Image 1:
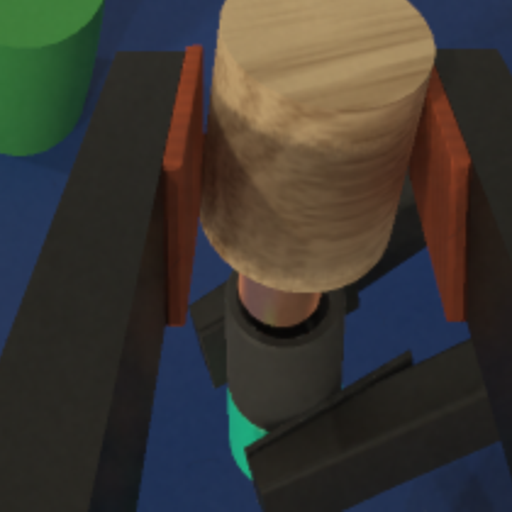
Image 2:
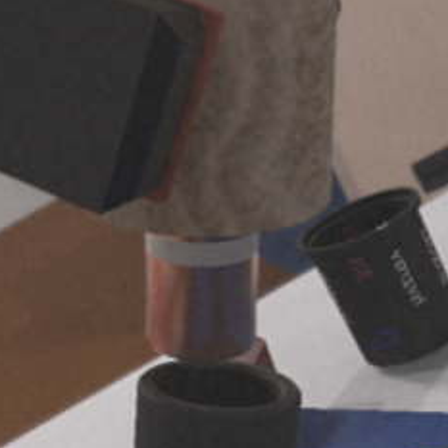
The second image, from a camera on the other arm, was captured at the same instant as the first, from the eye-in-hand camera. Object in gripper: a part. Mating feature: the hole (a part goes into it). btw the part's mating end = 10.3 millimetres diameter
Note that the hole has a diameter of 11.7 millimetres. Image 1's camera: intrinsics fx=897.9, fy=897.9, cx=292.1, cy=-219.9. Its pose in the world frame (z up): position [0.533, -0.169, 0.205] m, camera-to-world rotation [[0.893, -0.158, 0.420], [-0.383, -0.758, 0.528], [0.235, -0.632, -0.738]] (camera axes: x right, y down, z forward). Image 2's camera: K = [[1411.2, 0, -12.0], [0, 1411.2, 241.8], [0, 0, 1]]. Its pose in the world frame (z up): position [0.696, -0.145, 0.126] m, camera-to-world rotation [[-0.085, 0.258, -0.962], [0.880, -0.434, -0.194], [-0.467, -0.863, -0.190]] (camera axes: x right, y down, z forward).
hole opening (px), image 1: x=285, y=291
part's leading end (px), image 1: x=278, y=288
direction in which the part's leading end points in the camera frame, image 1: [-0.14, 0.91, 0.39]
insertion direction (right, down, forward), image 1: [-0.01, 0.92, 0.39]
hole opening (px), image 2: x=219, y=383
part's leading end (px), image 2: x=201, y=340
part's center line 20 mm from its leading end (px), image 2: x=202, y=138
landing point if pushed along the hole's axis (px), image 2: x=199, y=376
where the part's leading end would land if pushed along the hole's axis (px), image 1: x=278, y=308

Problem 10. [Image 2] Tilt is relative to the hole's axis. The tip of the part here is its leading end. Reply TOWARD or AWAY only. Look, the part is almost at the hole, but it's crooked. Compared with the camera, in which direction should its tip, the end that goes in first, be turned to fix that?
TOWARD

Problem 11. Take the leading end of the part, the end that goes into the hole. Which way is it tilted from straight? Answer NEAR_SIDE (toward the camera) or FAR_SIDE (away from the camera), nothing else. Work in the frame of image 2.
FAR_SIDE

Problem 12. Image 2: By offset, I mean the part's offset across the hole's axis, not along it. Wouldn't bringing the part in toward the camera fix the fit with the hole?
Yes

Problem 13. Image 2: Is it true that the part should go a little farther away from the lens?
No

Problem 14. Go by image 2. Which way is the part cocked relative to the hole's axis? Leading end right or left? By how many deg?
right, 3.0 degrees

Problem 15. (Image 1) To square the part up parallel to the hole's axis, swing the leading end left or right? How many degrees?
right, 7.4 degrees

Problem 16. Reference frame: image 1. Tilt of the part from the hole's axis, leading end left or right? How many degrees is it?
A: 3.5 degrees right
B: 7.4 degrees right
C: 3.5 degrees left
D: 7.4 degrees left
D

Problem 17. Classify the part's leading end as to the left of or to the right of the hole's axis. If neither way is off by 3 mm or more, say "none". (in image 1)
none
